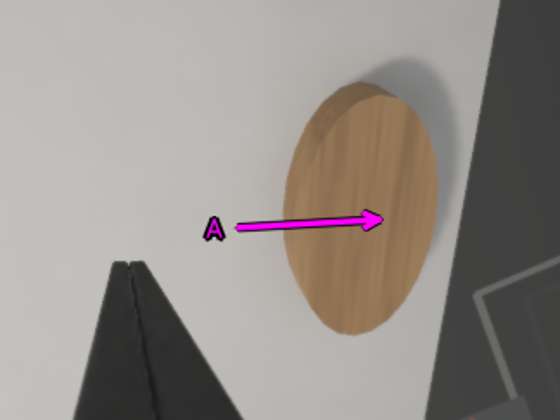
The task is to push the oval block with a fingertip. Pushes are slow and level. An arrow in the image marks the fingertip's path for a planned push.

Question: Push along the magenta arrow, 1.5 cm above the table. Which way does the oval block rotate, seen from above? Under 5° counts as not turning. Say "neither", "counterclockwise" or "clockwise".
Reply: neither
